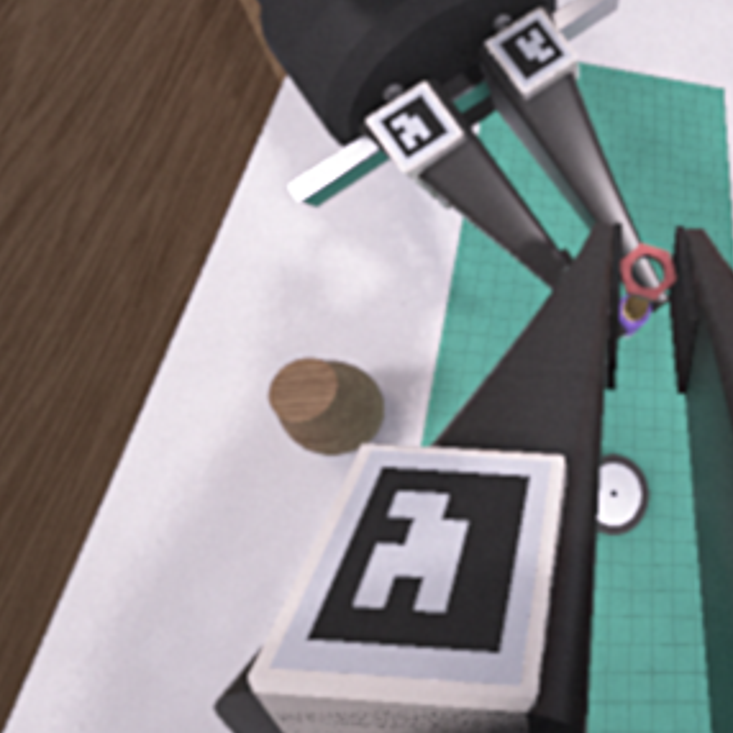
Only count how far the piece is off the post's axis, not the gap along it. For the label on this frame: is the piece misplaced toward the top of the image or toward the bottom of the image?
Top
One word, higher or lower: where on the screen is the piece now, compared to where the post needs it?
higher
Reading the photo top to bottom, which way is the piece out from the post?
Toward the top
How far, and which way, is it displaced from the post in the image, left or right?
1.0 mm right
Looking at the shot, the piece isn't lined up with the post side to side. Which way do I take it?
Left
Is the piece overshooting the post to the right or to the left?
right
